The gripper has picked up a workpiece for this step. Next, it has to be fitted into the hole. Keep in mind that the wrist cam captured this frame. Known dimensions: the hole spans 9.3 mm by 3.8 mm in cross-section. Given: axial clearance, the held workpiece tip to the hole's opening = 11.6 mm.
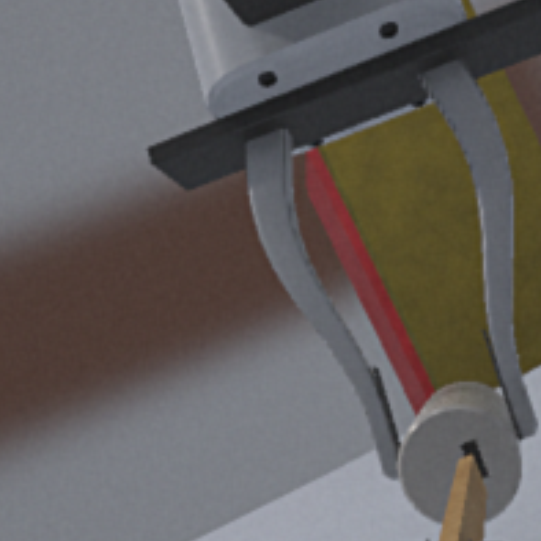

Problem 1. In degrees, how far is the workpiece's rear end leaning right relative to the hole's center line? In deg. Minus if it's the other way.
0
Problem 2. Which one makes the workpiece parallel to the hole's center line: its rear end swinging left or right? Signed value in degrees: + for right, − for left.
0
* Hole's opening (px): (474, 460)
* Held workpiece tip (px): (472, 475)
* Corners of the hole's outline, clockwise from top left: (459, 445), (475, 439), (489, 476), (474, 482)
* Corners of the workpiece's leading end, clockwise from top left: (458, 459), (472, 454), (487, 491), (473, 496)
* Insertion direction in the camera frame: [0.10, -0.08, 0.99]
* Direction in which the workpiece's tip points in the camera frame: [0.10, -0.08, 0.99]
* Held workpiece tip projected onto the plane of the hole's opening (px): (474, 463)
